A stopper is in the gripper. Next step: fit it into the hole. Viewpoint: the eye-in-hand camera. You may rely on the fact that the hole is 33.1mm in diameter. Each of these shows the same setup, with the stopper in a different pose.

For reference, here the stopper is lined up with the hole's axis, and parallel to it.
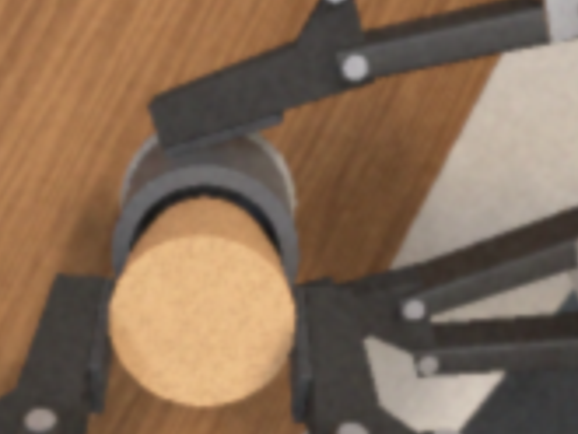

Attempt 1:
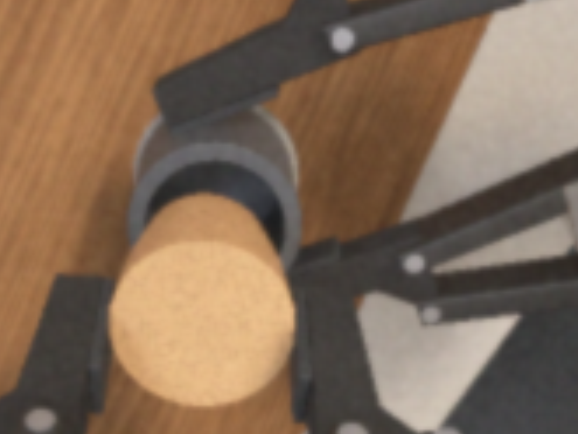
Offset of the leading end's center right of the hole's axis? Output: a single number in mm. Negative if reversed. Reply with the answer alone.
-2.0

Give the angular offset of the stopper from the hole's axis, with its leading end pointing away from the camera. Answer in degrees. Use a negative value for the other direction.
0.0

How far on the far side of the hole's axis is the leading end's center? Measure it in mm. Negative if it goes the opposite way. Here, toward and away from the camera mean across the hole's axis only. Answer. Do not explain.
-1.2

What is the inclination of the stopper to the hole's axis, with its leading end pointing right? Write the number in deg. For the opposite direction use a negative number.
0.0

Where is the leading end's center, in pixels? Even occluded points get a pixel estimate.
(205, 255)

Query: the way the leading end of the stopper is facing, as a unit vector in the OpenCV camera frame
[-0.01, -0.56, 0.83]

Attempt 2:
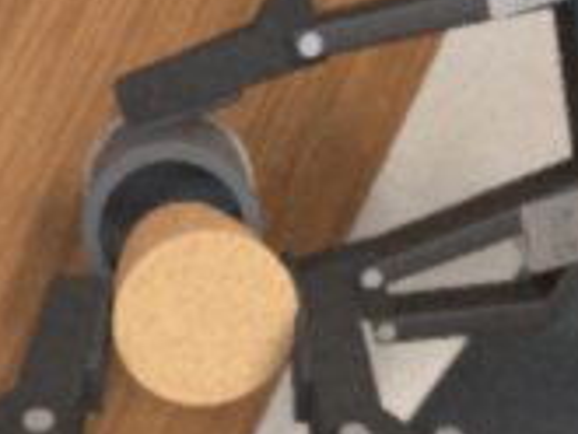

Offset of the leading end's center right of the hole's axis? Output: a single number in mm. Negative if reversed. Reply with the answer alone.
+2.2

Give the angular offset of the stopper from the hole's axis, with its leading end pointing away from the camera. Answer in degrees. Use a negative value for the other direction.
+1.2

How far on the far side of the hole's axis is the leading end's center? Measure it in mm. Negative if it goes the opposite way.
+3.4

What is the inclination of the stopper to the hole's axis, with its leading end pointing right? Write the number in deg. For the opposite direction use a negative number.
-5.3

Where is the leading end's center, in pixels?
(185, 264)

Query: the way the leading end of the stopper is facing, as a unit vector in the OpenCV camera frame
[-0.17, -0.47, 0.87]

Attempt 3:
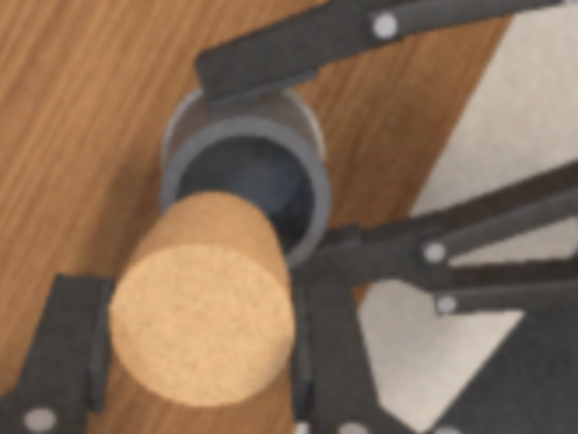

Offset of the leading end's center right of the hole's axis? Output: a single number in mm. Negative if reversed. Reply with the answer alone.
-7.1

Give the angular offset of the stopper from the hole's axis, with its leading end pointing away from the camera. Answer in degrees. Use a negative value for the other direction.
-2.6

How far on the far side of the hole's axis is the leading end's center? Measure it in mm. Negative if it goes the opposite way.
+1.8

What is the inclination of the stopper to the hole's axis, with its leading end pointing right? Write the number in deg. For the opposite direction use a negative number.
+3.8

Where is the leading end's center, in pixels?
(214, 253)

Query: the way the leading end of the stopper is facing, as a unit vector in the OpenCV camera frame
[0.05, -0.58, 0.81]

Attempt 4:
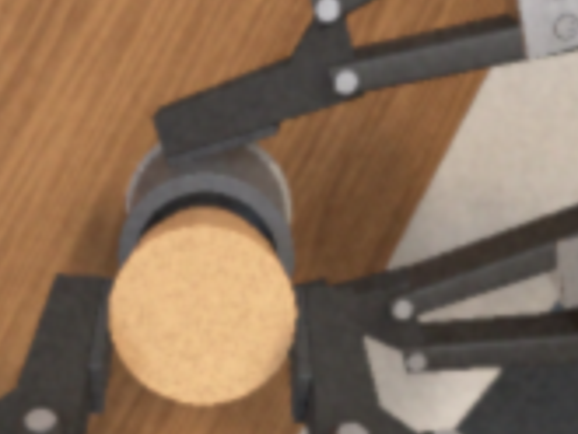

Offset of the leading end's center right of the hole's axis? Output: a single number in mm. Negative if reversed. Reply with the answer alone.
-0.1

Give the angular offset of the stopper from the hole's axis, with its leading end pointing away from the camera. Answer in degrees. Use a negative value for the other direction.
+5.6

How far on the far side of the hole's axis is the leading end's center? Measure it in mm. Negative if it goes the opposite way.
-2.7

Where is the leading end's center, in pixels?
(205, 270)

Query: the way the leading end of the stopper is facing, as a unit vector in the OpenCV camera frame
[-0.02, -0.42, 0.91]

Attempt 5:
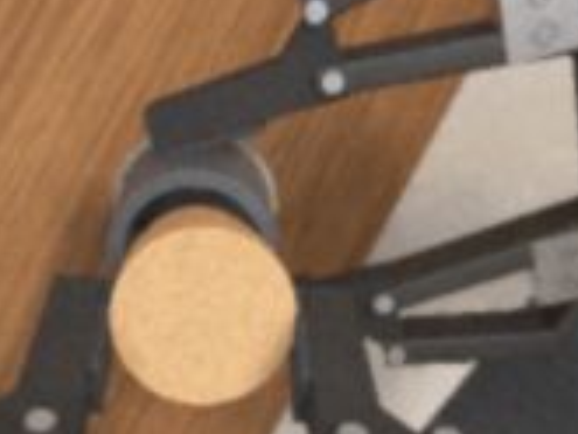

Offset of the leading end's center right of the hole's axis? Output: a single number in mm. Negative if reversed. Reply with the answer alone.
+0.8

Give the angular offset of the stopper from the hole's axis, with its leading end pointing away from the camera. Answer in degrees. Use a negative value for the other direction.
+6.0

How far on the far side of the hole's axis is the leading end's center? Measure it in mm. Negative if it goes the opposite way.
-3.7

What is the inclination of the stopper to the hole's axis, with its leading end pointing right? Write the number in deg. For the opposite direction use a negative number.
-2.6

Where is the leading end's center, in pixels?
(196, 269)

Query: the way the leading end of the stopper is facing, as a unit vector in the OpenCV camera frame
[-0.08, -0.43, 0.90]
